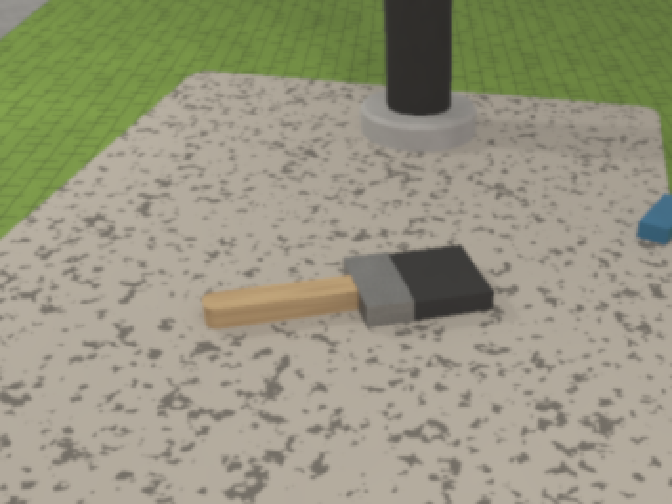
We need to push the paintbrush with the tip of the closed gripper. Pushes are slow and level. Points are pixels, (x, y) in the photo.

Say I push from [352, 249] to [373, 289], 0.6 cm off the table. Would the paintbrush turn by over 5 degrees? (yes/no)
no
